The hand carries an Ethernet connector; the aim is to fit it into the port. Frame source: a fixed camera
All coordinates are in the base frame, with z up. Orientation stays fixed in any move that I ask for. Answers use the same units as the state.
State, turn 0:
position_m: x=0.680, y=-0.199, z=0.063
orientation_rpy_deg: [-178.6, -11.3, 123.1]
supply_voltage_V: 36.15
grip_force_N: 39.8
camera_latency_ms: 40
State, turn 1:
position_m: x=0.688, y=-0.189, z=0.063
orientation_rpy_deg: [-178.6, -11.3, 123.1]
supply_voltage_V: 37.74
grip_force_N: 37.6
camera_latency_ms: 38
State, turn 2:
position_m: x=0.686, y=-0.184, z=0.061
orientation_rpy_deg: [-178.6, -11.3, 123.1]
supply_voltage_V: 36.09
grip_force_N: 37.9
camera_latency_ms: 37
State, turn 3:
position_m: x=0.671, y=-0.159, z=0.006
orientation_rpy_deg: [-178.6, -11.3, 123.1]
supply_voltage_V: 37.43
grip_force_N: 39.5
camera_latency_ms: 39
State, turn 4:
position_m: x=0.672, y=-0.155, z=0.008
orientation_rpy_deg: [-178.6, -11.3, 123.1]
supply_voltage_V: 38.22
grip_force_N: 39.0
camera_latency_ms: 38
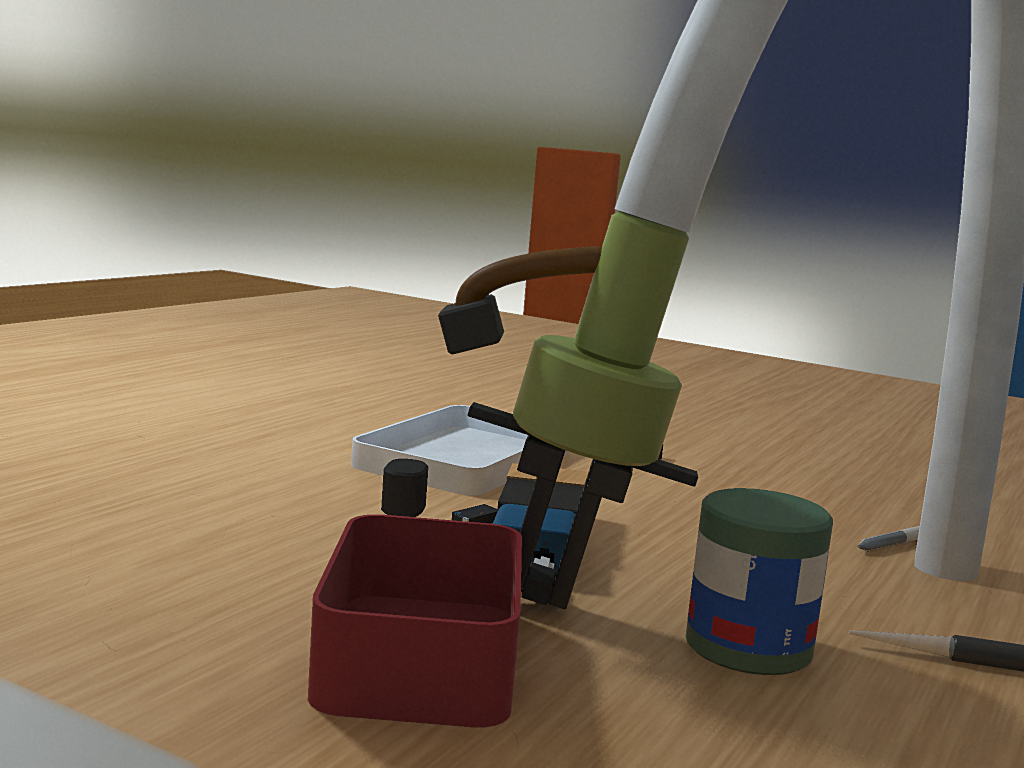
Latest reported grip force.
39.0 N

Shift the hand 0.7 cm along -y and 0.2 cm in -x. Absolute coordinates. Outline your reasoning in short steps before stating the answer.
Now at x=0.672, y=-0.155, z=0.008
Move by x=-0.002, y=-0.007, z=0.000
x: 0.672 - 0.002 = 0.670
y: -0.155 - 0.007 = -0.162
z: 0.008 + 0.000 = 0.008
=> x=0.670, y=-0.162, z=0.008
